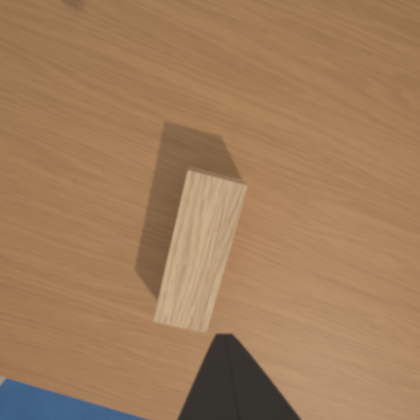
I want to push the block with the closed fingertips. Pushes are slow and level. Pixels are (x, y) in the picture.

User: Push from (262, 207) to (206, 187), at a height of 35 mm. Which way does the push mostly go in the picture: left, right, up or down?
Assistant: left

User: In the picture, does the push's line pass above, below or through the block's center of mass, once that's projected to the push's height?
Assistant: Above it

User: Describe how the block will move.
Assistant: It slides, and turns counterclockwise by about 20° (seen from above).
